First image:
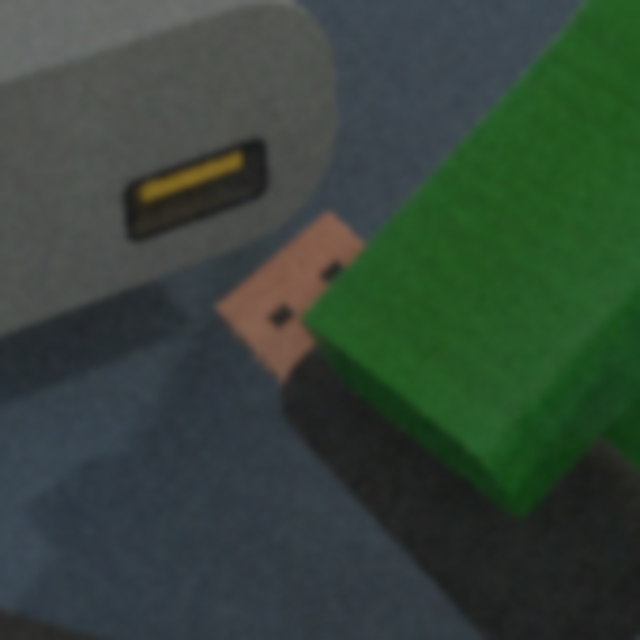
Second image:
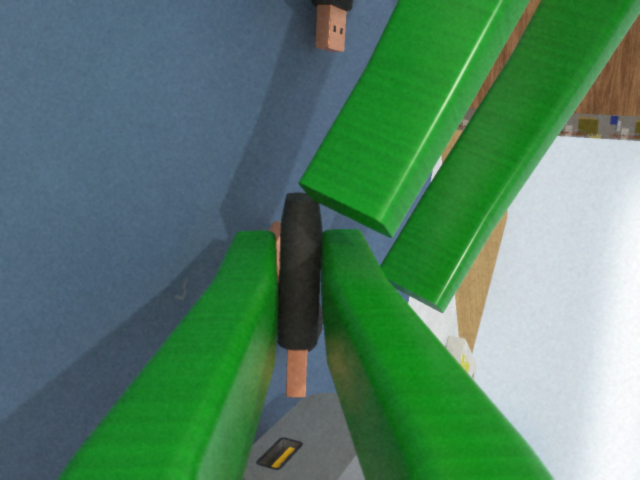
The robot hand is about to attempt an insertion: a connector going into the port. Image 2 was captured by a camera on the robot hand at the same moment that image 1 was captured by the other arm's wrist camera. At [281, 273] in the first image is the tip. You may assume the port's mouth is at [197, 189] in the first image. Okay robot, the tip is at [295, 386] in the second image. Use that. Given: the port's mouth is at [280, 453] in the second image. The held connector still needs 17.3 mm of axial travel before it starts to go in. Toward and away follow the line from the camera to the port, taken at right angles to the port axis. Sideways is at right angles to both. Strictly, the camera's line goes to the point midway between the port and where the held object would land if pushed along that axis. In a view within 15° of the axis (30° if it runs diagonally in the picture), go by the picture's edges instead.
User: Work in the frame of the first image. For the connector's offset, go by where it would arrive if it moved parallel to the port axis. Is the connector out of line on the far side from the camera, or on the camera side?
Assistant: On the camera side, 3 mm.
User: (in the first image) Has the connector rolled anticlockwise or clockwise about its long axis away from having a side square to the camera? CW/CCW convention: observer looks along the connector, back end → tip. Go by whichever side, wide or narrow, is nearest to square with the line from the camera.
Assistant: Clockwise
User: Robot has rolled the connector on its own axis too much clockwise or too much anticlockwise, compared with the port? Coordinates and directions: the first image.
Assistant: anticlockwise
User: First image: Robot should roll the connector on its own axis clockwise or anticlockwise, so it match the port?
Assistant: clockwise
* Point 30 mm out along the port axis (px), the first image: [384, 377]
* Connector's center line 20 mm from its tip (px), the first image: [418, 410]
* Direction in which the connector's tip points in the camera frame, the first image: [-0.54, -0.51, 0.67]
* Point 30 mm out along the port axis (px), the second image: [283, 335]
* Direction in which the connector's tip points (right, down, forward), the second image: [-0.04, 0.97, 0.22]
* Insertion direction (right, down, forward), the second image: [-0.04, 0.97, 0.22]
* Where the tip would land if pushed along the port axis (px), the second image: [293, 452]
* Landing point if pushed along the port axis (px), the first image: [178, 169]
